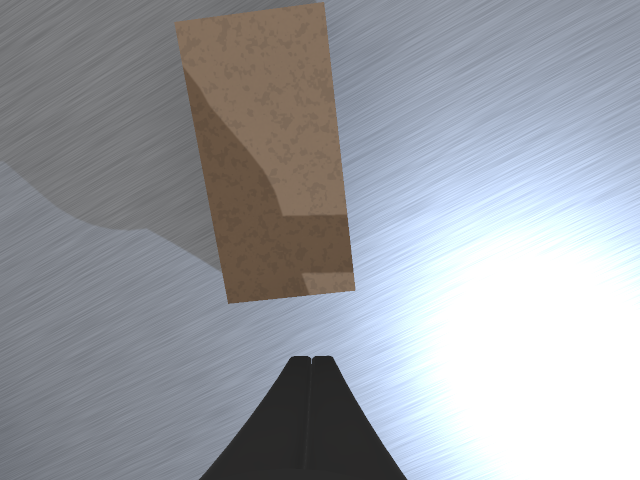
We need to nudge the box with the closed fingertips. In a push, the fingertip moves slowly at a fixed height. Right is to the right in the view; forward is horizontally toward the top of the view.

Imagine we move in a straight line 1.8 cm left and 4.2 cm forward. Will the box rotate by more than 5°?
Yes.
